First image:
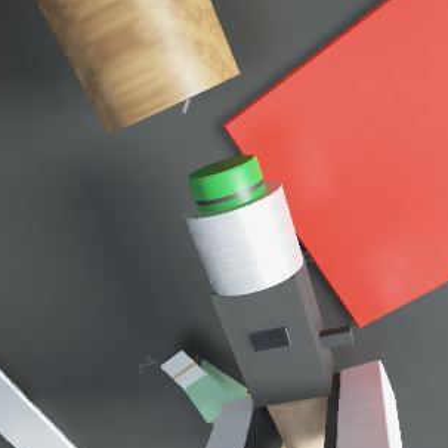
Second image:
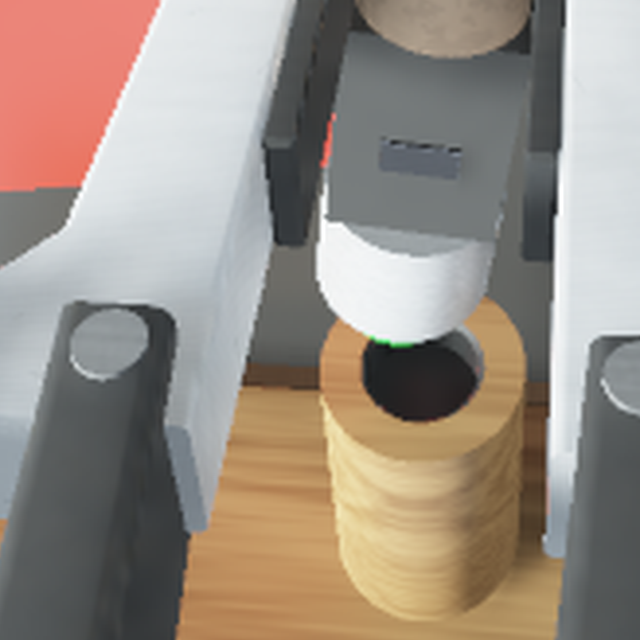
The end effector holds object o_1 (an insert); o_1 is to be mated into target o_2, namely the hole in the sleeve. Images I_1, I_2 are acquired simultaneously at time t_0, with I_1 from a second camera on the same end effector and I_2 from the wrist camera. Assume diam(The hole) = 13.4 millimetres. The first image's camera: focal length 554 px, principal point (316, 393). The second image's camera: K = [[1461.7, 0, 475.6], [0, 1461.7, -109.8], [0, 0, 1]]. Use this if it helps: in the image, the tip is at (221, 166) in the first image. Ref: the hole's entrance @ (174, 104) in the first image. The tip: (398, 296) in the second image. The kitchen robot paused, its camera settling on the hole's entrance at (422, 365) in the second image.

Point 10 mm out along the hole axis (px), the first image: (202, 162)
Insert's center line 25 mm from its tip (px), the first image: (263, 290)
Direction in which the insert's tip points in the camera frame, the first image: [-0.26, -0.80, -0.54]
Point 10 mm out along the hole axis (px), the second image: (420, 316)
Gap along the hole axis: 11.9 mm
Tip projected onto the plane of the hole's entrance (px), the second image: (401, 354)
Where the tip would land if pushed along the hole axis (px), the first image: (189, 96)

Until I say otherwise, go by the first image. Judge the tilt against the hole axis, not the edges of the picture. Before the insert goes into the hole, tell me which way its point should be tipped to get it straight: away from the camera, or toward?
Away

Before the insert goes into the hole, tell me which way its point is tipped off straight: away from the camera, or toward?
Toward

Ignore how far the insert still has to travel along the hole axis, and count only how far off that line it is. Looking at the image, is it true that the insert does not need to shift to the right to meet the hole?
Yes

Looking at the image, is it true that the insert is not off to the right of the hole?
No

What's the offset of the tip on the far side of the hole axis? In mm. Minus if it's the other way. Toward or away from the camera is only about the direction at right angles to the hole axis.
+0.3

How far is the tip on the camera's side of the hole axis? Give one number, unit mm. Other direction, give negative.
-0.3

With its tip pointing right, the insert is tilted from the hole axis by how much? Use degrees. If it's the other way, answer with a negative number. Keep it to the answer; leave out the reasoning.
+6.1

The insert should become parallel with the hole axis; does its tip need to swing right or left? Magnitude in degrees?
6.1° left
